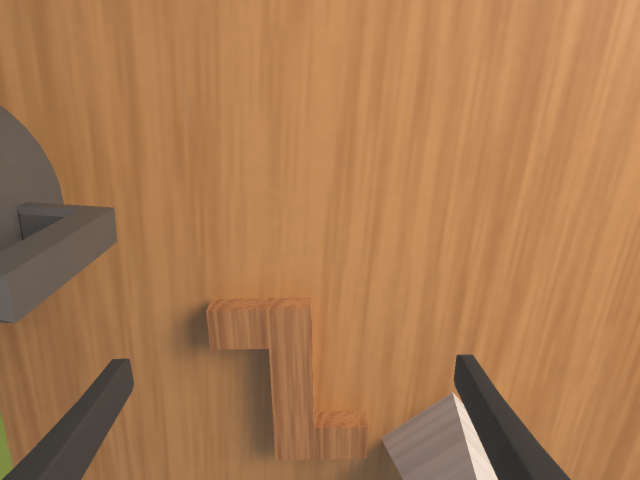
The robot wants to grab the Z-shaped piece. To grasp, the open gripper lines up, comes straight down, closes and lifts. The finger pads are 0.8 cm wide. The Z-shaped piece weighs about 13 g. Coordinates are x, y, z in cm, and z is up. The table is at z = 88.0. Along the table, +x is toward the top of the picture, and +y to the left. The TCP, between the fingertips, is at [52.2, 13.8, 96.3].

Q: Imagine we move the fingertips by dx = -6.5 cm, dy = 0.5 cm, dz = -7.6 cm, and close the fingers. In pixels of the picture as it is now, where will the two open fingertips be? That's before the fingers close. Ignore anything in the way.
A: [211, 389] and [371, 387]

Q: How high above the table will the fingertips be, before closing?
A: 0.8 cm

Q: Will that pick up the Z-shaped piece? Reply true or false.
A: true

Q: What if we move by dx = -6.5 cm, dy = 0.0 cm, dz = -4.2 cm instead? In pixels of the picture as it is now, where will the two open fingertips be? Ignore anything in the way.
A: [206, 452] and [398, 449]

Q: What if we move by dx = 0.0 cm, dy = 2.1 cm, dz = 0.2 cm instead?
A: [25, 378] and [356, 374]
